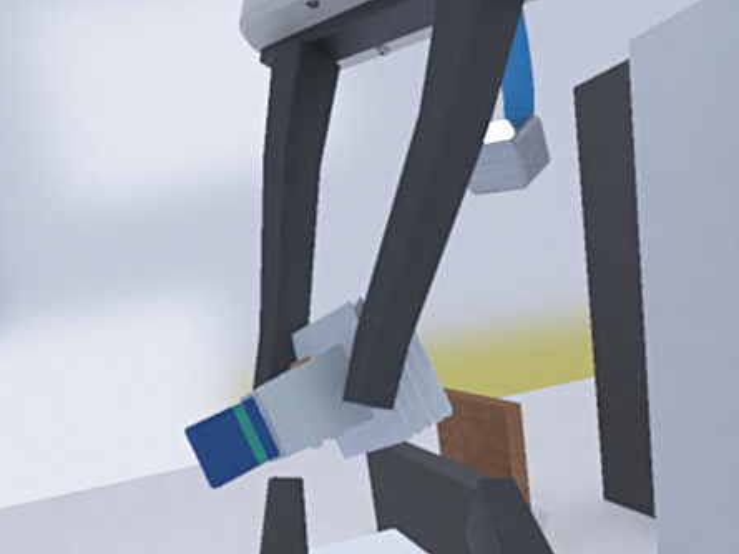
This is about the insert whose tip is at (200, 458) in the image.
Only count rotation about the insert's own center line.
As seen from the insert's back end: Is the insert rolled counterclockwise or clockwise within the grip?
Clockwise

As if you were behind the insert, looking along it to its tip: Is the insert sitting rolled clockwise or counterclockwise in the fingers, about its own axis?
Clockwise
